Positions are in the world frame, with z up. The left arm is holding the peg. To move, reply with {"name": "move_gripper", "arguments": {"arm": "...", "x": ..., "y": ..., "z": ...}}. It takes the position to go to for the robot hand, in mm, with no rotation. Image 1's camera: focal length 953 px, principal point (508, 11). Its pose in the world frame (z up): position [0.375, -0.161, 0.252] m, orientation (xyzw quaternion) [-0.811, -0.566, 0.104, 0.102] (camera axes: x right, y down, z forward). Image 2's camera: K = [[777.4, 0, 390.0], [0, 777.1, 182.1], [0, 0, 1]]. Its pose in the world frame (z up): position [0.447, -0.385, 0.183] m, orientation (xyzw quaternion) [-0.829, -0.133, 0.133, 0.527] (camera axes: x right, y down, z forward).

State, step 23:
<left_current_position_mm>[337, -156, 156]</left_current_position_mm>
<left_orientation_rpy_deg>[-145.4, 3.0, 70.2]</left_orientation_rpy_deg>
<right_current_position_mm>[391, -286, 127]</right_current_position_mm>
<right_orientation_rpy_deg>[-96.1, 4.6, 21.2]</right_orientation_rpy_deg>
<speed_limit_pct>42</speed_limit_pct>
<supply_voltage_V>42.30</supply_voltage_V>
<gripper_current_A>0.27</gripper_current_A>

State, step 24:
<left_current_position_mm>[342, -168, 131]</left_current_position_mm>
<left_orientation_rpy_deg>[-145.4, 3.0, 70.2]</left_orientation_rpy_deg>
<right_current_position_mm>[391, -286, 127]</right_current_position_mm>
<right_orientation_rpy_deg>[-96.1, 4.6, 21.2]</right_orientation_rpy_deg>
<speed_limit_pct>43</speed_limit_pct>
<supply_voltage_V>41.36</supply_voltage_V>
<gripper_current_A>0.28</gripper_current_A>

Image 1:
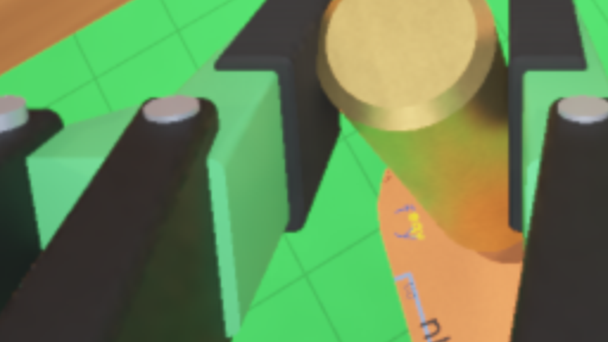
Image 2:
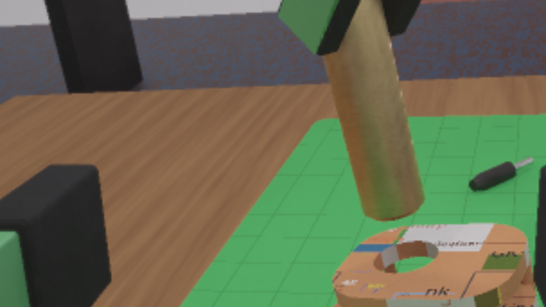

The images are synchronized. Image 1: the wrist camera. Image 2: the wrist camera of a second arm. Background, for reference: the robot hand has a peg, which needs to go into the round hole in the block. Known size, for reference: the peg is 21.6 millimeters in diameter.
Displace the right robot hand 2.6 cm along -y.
{"name": "move_gripper", "arguments": {"arm": "right", "x": 391, "y": -312, "z": 127}}

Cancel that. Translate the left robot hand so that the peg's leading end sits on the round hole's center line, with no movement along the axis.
{"name": "move_gripper", "arguments": {"arm": "left", "x": 341, "y": -165, "z": 131}}

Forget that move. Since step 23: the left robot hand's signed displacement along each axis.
[5, -12, -25]
